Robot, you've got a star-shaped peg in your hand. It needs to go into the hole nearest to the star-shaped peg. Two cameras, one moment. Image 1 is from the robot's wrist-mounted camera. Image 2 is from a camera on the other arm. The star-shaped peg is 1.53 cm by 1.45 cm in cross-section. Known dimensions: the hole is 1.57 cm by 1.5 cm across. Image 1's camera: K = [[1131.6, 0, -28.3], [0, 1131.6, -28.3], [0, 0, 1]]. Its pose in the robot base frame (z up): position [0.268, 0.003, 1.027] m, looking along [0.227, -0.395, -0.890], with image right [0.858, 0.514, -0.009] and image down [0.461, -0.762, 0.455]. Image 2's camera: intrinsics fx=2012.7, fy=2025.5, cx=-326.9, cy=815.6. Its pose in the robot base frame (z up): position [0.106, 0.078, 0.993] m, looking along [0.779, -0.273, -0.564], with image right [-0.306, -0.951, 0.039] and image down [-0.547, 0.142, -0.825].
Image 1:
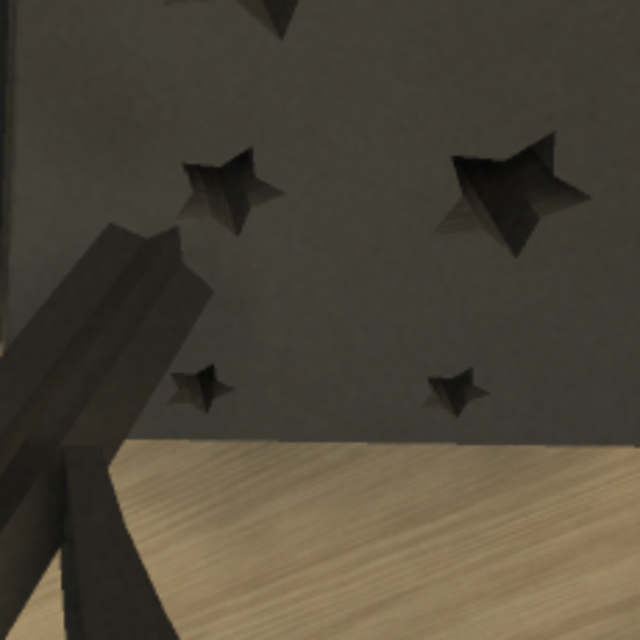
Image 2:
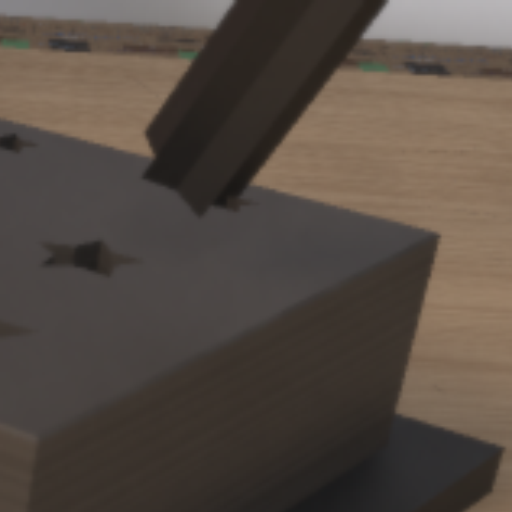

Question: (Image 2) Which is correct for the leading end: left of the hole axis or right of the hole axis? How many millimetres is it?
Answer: 11.1 mm right
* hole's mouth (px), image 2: [87, 256]
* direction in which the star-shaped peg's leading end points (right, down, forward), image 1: [0.50, -0.30, 0.81]
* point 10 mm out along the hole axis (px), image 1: [241, 241]

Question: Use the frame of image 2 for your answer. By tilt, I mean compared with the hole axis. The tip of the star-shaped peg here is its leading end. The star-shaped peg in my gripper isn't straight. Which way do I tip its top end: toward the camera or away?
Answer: Away from the camera.

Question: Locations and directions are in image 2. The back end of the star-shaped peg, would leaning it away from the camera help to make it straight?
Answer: Yes
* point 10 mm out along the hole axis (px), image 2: [98, 184]

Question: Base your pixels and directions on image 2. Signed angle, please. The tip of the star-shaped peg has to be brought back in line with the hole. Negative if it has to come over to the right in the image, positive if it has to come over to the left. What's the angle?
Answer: -22.7°
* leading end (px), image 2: [185, 174]
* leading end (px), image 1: [153, 269]
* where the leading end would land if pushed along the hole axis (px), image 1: [140, 201]
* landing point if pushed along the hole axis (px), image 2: [167, 275]

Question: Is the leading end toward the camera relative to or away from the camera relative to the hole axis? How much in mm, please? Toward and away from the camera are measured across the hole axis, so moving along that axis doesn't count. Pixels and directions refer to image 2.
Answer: 3.9 mm toward
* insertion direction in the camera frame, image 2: [-0.04, 0.83, 0.56]
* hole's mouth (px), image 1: [226, 192]
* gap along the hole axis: 13.7 mm
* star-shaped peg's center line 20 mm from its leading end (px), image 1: [89, 361]

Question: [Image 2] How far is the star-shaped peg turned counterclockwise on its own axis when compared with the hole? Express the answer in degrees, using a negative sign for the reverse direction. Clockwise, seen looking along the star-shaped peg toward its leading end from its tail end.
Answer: 0.0
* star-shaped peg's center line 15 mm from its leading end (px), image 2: [250, 85]
